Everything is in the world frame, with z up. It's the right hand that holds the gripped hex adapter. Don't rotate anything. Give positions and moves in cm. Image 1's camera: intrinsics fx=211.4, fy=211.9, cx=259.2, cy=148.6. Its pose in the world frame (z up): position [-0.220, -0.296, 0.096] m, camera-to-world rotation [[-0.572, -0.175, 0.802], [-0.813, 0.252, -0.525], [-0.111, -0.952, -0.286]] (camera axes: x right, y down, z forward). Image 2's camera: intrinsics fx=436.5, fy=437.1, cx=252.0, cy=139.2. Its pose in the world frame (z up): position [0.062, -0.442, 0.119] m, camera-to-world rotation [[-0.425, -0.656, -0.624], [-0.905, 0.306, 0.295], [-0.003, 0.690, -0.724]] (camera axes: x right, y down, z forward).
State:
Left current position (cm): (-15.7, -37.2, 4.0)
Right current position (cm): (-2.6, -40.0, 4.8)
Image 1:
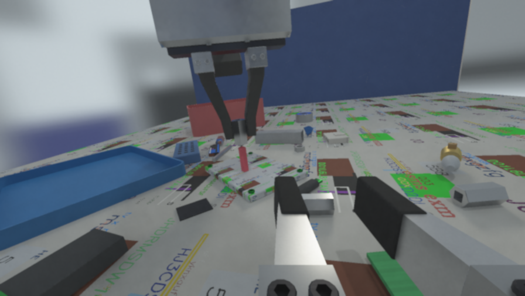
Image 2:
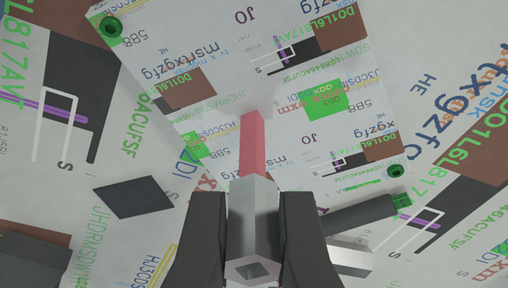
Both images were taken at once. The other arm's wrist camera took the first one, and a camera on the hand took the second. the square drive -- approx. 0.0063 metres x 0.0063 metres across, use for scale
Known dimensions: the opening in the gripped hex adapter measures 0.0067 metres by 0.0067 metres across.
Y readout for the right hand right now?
-40.0 cm
